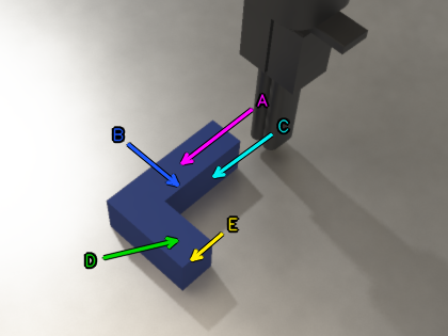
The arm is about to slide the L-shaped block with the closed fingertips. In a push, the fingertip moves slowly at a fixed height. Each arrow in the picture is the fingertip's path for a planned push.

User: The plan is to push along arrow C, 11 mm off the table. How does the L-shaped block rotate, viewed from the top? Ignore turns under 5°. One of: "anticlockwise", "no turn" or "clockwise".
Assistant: no turn
